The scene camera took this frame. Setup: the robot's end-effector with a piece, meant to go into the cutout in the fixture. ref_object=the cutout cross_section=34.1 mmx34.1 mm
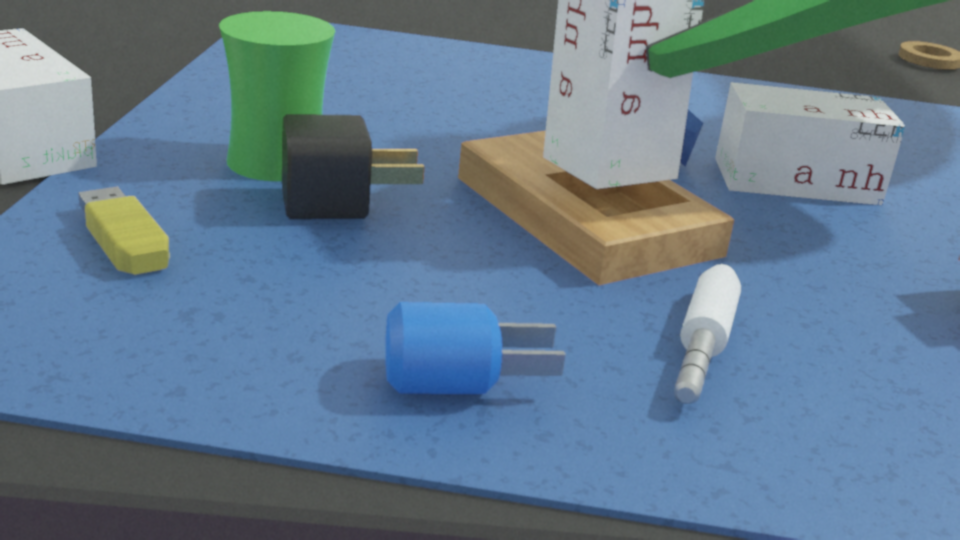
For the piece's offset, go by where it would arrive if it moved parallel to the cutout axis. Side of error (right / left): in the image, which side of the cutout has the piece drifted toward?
Left

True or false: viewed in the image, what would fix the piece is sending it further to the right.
True

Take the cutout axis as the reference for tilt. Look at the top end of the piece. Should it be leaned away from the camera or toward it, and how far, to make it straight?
Toward the camera, 4 degrees

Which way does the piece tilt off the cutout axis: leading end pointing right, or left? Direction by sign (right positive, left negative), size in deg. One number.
2

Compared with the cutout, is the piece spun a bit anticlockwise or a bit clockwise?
clockwise

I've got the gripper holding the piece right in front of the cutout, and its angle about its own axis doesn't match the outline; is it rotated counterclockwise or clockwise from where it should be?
It's rotated 3° clockwise from where it should be.

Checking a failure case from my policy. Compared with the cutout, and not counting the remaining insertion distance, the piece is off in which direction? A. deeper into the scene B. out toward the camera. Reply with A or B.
B

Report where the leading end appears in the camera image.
(609, 167)

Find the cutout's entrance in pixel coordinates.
(617, 187)

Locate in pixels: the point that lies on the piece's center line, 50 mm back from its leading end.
(628, 9)

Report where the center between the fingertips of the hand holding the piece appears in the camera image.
(615, 42)

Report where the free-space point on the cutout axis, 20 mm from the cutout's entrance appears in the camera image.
(626, 129)

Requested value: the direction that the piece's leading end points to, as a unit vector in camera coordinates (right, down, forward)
[-0.08, 0.91, 0.40]

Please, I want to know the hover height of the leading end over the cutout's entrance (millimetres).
8 mm

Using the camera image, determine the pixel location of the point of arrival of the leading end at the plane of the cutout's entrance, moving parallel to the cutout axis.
(605, 190)

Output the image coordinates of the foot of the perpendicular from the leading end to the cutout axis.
(620, 165)

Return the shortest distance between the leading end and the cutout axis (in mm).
5 mm
